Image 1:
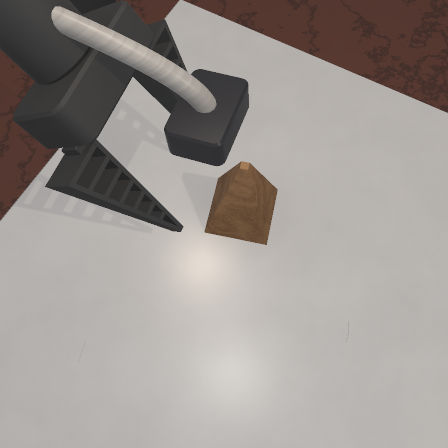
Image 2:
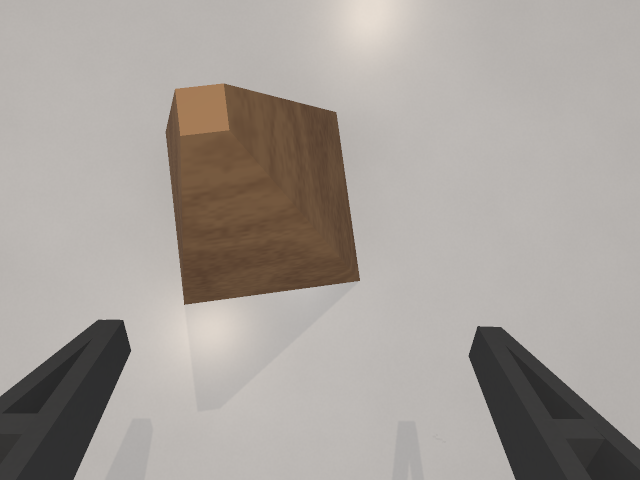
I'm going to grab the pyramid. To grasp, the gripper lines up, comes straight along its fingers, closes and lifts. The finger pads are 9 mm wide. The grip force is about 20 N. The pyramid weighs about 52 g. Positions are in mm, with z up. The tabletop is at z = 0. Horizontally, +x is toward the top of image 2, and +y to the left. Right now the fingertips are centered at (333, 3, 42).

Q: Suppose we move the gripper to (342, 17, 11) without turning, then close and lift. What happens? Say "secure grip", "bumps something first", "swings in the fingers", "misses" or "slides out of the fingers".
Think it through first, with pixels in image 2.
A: Open fingertips: (122, 288) and (378, 294)
Their height above the table: 11 mm
Way in: clear.
The fingers overlap it by 4 mm from their tips.
They meet a corner or a slope.
That's too steep for friction to hold.
Answer: slides out of the fingers
